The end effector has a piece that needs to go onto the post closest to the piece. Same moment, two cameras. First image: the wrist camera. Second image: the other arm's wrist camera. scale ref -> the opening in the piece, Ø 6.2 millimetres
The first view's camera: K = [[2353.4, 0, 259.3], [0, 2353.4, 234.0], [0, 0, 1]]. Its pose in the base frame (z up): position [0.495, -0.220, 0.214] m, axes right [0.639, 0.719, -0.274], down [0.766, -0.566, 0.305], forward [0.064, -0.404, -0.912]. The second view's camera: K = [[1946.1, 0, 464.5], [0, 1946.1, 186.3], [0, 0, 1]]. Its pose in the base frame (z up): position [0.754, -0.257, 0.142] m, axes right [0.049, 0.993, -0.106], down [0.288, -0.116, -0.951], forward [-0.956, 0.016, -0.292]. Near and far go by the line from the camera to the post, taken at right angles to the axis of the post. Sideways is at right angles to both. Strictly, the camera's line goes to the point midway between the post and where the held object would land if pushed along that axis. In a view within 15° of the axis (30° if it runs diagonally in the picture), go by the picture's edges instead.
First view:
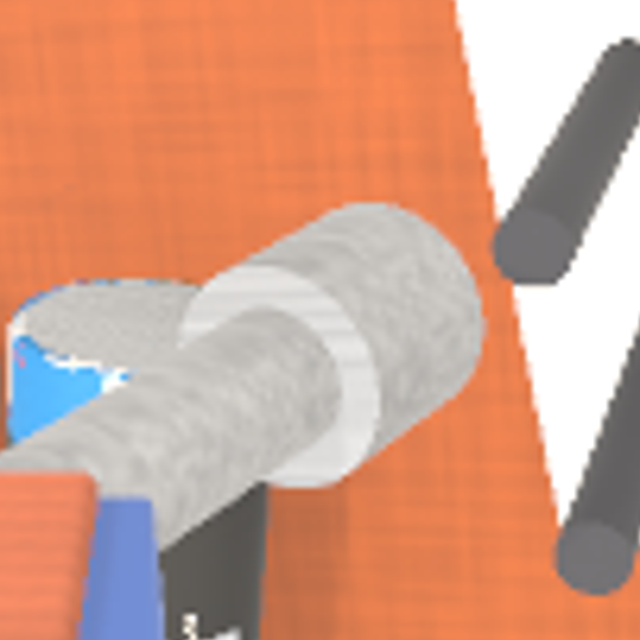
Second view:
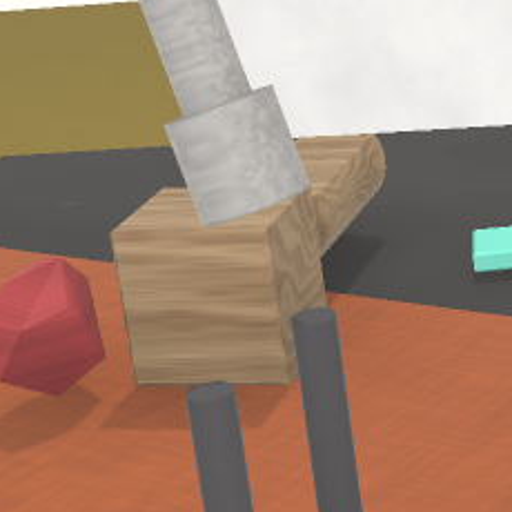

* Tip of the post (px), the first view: (532,250)
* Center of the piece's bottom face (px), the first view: (387,307)
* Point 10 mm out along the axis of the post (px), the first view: (507,296)
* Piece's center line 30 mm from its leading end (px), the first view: (123,476)
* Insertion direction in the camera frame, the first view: [0.27, -0.30, 0.91]
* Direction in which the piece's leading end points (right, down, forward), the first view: [0.54, -0.29, 0.79]
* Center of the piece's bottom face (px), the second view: (257,206)
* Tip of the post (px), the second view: (313,316)
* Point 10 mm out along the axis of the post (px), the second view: (303,242)
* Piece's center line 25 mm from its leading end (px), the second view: (186,22)
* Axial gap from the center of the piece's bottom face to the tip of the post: 1.40 cm
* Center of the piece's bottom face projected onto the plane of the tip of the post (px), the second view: (271,308)
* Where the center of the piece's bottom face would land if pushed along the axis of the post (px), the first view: (431,242)
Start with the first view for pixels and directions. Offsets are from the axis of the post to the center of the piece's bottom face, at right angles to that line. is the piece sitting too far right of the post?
no
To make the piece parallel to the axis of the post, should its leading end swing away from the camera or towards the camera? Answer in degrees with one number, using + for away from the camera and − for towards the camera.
10
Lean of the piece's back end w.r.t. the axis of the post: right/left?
Left
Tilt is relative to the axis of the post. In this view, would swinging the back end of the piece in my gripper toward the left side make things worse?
Yes
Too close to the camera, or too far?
Too far.
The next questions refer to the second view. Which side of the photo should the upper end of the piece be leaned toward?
The right.
